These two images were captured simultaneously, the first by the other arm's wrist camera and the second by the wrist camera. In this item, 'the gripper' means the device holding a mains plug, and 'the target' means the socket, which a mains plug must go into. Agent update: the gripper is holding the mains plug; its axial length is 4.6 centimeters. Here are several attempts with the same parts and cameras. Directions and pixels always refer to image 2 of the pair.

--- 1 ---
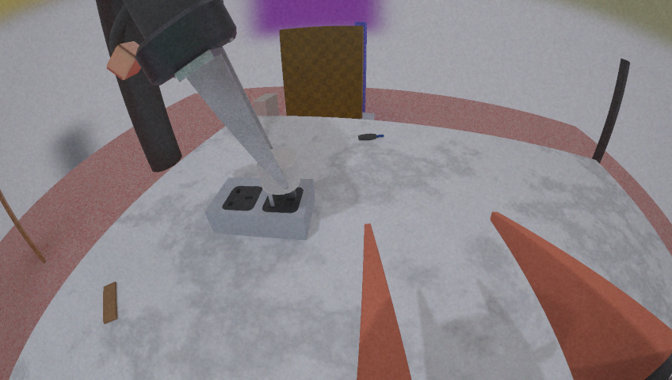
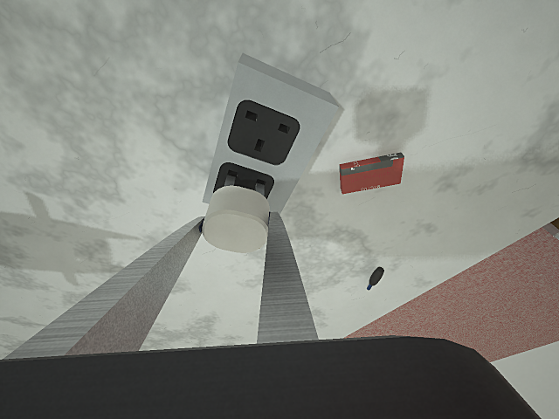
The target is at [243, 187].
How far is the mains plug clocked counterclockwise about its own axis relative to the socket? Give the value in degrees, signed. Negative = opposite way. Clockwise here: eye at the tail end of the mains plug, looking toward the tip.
3
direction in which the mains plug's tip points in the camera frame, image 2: [-0.02, -0.65, 0.76]
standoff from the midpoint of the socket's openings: 0.0022 m

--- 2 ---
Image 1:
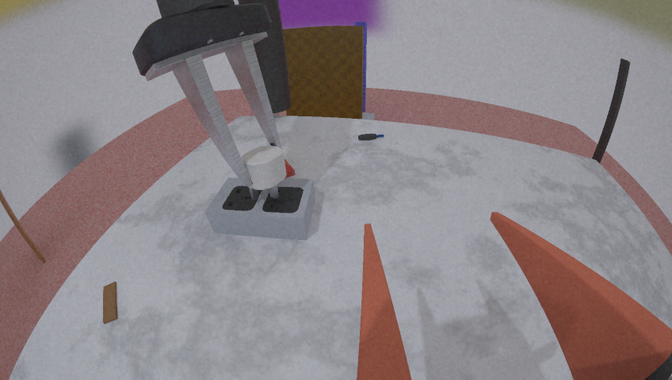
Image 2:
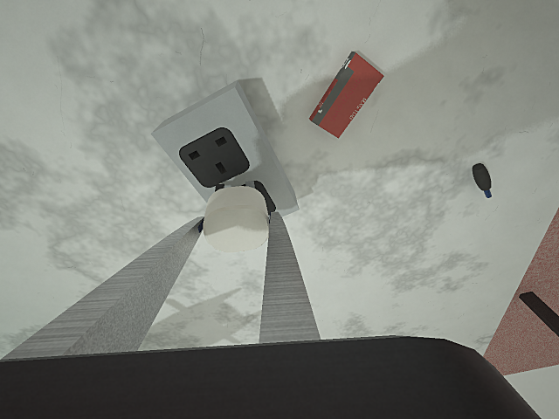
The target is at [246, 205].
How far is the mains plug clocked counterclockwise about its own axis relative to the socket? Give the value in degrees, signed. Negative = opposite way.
-23
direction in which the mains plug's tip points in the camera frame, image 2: [-0.16, -0.54, 0.83]
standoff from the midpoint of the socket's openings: 0.0043 m

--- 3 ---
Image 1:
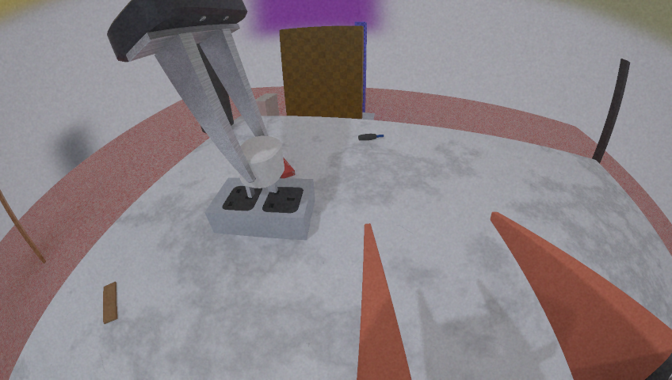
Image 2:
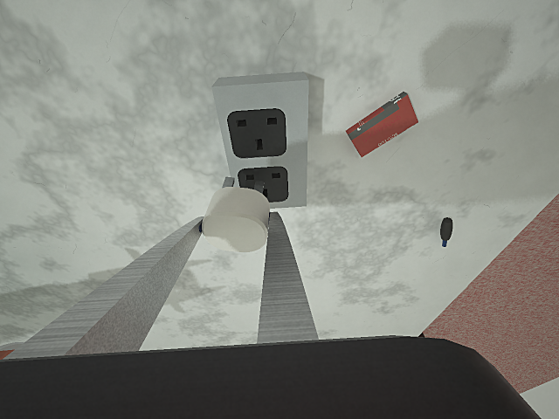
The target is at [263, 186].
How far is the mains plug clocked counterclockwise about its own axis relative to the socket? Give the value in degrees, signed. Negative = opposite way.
-10
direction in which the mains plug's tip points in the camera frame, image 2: [0.04, -0.66, 0.75]
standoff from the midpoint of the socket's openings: 0.0209 m

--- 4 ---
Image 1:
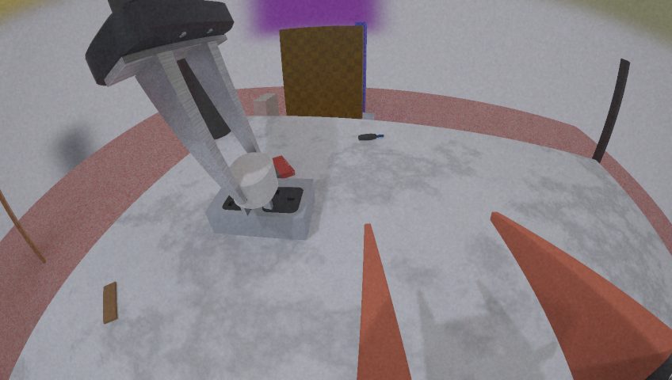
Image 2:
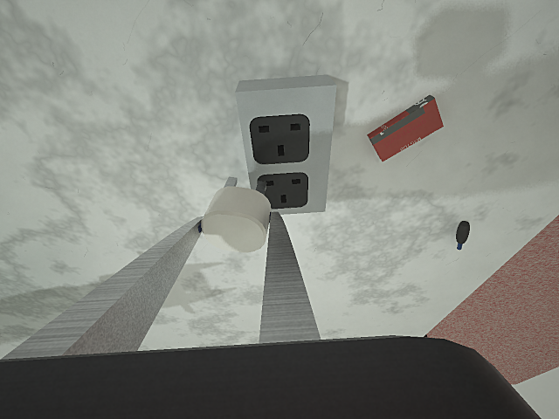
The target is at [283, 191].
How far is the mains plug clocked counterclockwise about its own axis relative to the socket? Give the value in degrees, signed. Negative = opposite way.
-9
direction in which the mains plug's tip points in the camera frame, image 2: [0.10, -0.65, 0.75]
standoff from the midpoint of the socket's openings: 0.0128 m
